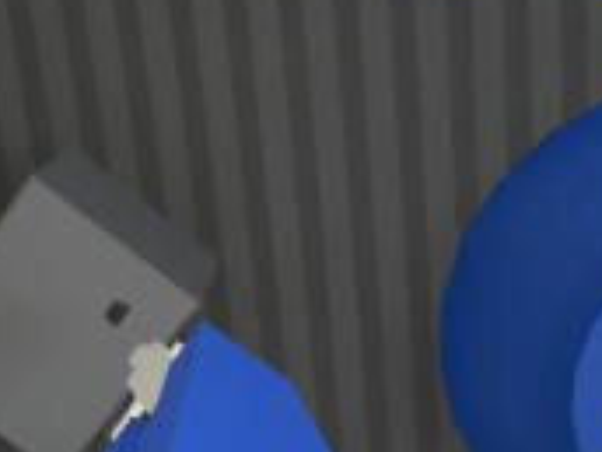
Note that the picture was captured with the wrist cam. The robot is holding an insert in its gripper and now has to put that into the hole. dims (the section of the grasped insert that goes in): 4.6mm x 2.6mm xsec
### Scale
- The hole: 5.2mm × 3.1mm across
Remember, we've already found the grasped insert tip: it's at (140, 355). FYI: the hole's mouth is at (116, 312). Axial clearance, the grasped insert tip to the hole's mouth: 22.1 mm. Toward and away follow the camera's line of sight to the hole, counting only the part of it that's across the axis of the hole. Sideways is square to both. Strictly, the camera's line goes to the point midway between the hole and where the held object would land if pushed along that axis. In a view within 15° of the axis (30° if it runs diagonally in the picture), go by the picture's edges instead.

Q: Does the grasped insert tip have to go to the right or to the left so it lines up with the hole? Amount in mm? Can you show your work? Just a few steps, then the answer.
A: Tip at (140, 355), hole at (116, 312)
Gap along the axis ≈ 22.1 mm
Pushed straight in, it lands at (161, 315)
Its miss has a component of 40.3 px to the right
Scale that way ≈ 5.45 px/mm
Offset = 40.3 / 5.45 = 7.4 mm
=> Left, 7.4 mm
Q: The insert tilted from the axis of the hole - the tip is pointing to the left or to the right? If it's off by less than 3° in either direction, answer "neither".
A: Left
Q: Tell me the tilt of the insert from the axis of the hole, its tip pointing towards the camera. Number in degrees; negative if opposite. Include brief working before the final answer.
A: Tip at (140, 355)
10 mm back along its center line: (150, 368)
If it were straight, that would be at (129, 376)
The difference has a component of 16.2 px nearer to the camera
At about 5.89 px/mm, that's 16.2 / 5.89 = 2.8 mm
Its back end leans asin(2.8 / 10) = 16° that way, so its tip points further from the camera
=> -16
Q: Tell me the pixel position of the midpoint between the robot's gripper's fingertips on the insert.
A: (194, 415)
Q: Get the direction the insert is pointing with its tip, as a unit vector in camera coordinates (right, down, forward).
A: [-0.24, -0.22, 0.94]
